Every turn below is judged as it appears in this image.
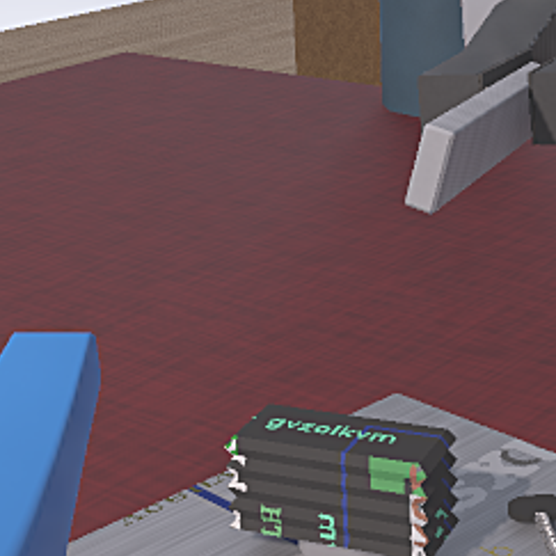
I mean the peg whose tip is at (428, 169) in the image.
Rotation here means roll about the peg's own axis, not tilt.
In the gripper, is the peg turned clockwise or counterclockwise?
Clockwise
